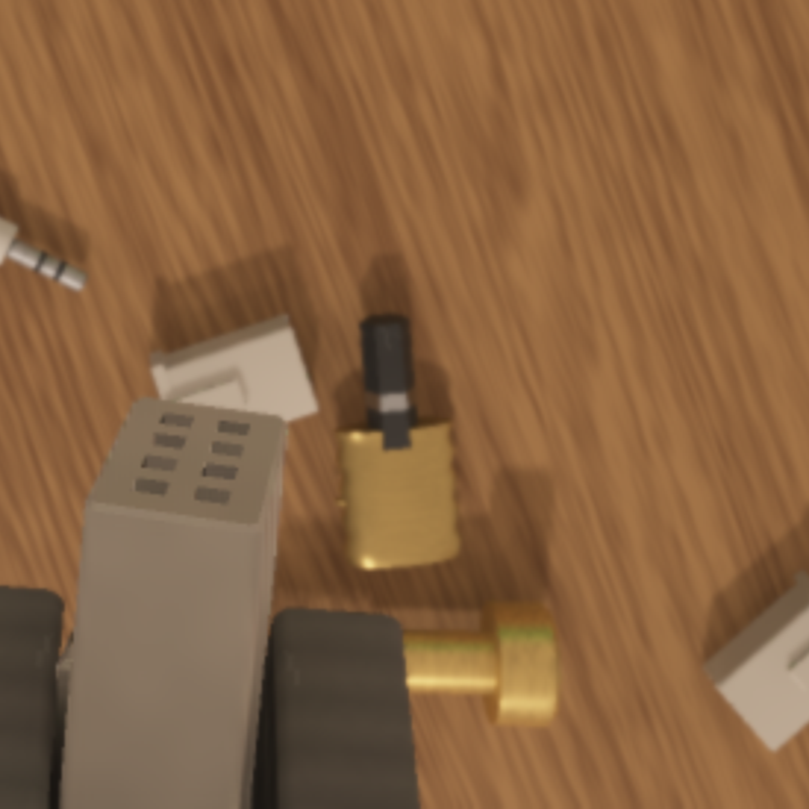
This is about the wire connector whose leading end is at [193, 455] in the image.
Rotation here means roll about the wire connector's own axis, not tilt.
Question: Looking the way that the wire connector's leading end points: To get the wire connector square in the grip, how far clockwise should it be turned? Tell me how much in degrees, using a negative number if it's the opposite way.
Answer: 10
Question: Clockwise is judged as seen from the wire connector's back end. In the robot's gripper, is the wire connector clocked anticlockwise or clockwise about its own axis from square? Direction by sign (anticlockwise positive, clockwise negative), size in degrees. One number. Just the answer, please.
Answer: 10
